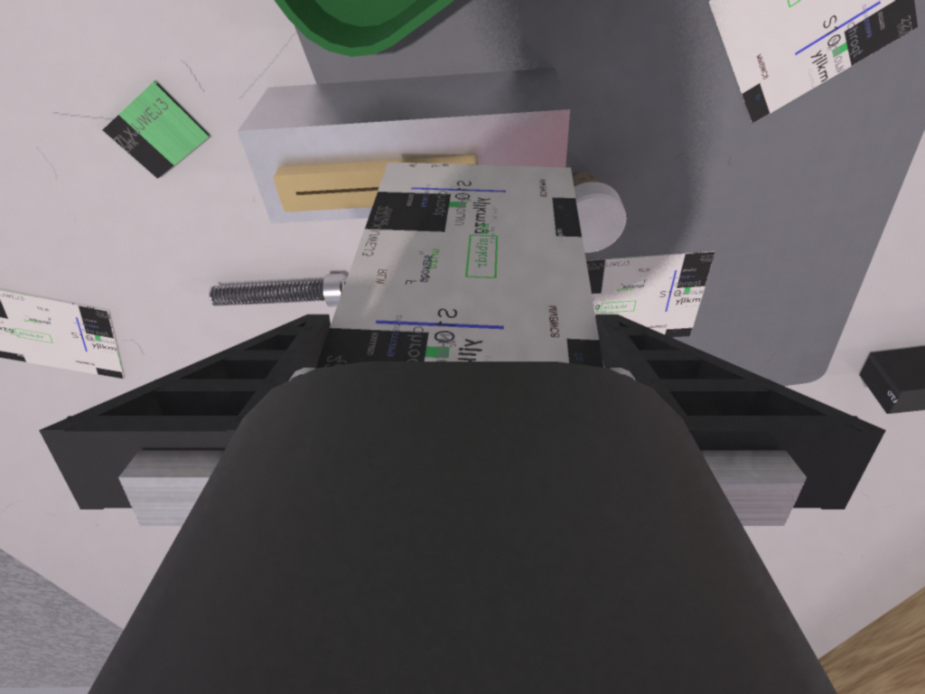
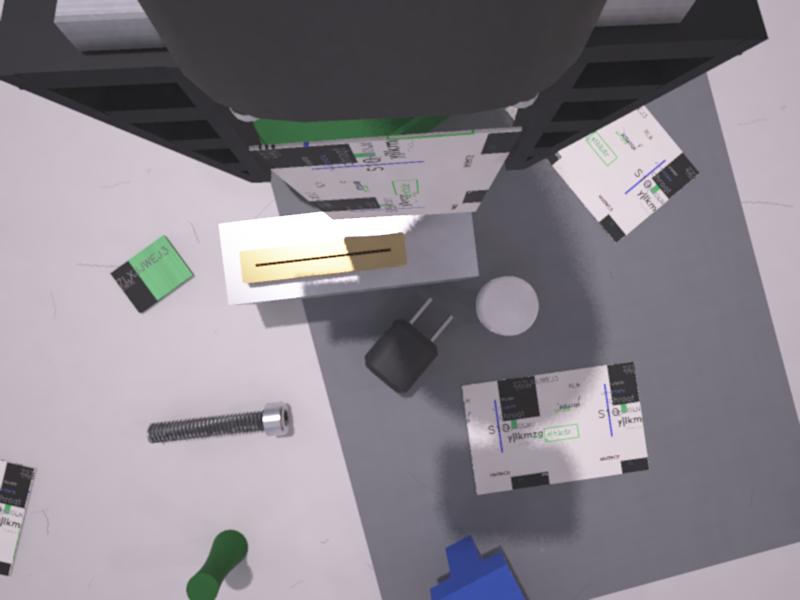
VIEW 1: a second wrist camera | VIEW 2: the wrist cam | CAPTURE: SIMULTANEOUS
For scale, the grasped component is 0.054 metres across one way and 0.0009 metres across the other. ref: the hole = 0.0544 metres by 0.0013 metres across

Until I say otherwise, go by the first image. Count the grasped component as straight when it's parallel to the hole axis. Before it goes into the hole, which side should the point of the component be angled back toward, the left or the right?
It should be angled back toward the left.
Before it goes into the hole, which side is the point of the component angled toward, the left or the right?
It's angled toward the right.
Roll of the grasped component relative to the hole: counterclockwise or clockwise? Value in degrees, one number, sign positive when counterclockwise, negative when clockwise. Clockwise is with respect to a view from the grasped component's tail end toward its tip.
-4
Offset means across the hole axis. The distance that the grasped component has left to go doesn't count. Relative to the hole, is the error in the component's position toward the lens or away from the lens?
Toward the lens
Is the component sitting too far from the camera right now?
No
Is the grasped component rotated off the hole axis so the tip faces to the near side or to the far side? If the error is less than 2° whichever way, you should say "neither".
neither
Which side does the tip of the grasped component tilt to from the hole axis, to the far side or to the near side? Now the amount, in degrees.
1° to the near side
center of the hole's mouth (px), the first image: (377, 188)
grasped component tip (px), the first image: (478, 166)
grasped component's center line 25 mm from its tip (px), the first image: (474, 210)
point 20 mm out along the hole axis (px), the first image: (370, 221)
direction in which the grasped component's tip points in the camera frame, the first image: [0.07, -0.71, 0.70]
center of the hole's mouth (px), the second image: (323, 257)
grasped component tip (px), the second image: (403, 214)
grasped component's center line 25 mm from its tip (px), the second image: (399, 201)
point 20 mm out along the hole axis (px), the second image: (314, 252)
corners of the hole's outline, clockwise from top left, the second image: (257, 263), (388, 248), (388, 251), (258, 266)
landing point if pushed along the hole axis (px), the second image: (402, 219)
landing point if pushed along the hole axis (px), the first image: (477, 149)
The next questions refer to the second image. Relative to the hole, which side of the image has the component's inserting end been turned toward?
Right
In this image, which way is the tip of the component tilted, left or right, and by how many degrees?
Right, 4 degrees
